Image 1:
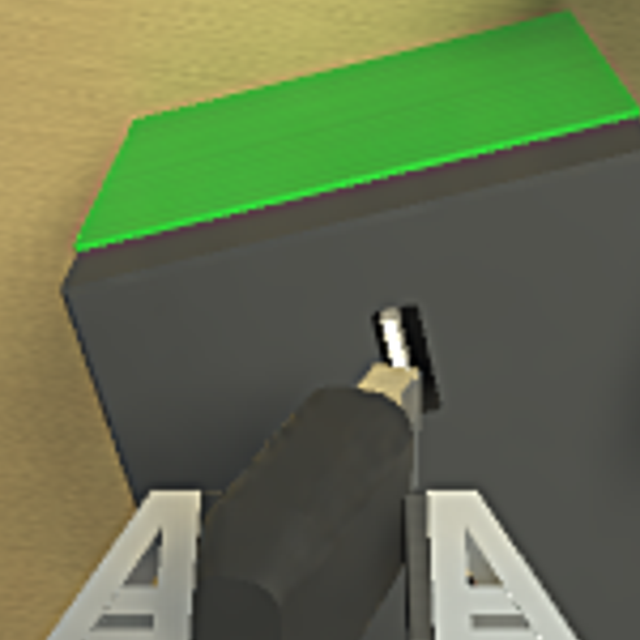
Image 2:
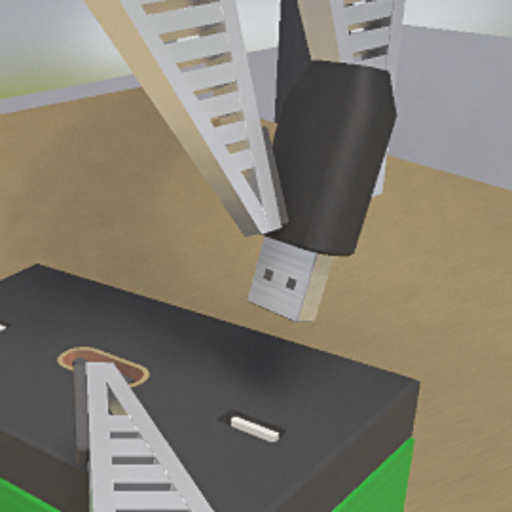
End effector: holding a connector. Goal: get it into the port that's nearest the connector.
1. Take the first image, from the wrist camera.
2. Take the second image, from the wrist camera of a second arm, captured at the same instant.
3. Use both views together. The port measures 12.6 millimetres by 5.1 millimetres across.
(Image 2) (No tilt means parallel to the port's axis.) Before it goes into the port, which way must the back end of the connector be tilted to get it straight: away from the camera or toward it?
The back end must be tilted 14° toward the camera.
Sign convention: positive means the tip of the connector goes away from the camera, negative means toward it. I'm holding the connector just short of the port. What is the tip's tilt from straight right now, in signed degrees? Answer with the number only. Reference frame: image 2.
-14
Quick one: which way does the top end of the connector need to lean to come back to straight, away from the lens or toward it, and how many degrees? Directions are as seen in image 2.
Toward the lens, 14°
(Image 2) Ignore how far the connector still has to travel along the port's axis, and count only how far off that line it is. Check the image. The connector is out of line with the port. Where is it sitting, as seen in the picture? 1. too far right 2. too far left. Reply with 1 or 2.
1
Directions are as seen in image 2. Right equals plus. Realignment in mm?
-3.8 mm
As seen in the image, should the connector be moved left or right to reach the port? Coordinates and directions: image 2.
Left
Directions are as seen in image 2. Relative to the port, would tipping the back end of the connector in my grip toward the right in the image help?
No
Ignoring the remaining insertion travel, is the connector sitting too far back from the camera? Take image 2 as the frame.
No.
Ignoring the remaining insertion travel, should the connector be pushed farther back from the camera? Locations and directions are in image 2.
Yes.
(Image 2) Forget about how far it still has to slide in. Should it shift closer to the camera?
No
